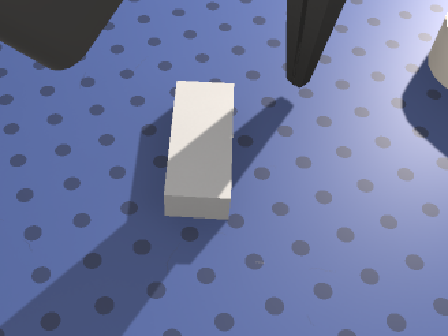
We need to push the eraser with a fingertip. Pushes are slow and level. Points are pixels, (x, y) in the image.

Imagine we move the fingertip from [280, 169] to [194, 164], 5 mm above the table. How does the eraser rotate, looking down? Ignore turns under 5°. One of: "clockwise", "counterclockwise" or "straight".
clockwise

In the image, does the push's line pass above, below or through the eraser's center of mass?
Below it

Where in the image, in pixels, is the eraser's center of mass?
[201, 146]

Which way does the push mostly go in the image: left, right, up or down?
left
